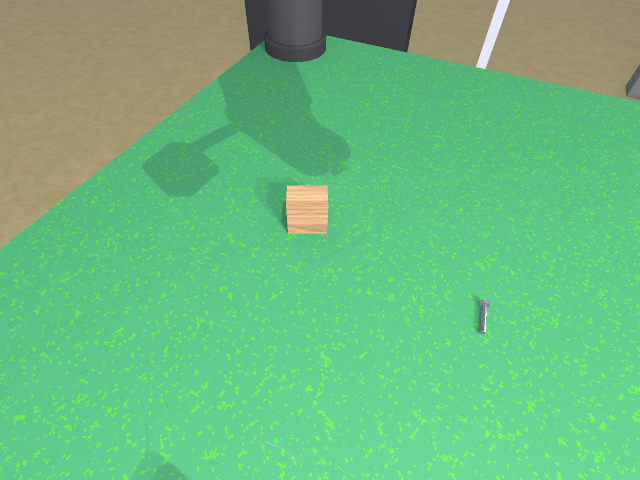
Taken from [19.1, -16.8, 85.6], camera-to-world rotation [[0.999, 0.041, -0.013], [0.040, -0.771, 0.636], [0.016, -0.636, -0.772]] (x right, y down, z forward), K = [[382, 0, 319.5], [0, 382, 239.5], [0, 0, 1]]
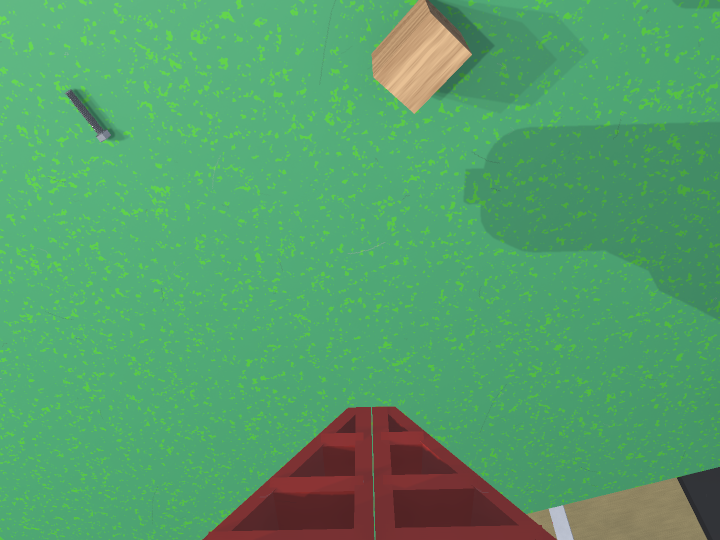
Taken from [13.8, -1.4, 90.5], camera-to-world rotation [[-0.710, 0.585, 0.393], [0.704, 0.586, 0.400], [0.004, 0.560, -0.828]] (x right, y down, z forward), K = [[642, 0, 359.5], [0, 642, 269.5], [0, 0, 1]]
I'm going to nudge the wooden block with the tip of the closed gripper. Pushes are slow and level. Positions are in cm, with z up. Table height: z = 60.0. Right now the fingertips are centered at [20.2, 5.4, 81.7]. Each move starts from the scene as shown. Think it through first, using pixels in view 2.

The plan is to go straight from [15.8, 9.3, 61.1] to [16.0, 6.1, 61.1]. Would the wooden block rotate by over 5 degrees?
Center of mass: [418, 53]
Path: [490, 73] to [441, 25]
Looking along the push, its line passes 1.4 cm right of the center of mass.
Pushing on the right turns it counterclockwise.
Answer: Yes

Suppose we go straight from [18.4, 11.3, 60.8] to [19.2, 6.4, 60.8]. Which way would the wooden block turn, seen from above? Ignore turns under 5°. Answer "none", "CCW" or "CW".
Center of mass: [418, 53]
Path: [473, 137] to [393, 78]
Looking along the push, its line passes 1.7 cm left of the center of mass.
Pushing on the left turns it clockwise.
Answer: CW
